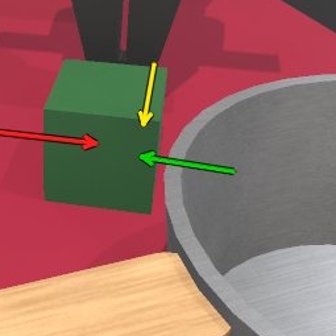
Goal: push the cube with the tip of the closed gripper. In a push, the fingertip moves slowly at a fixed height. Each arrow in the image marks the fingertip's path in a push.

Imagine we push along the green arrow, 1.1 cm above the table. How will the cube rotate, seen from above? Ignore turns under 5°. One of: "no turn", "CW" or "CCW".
no turn
